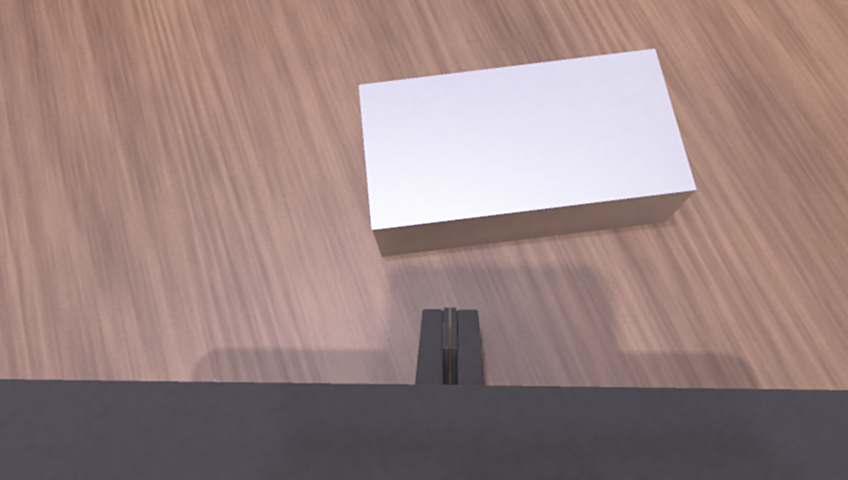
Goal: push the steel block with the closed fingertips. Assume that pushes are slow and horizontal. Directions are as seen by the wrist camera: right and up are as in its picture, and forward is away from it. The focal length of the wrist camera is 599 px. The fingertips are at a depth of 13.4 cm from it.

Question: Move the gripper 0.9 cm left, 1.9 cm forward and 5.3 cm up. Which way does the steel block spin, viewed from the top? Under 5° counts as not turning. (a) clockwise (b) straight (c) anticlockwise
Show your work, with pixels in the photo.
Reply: The push goes from (450, 331) to (410, 111).
In the photo, it goes mostly up.
The center of mass is at (515, 155).
The push's line passes left of the center of mass.
Pushing up, left of the center of mass, turns it clockwise.
Answer: a
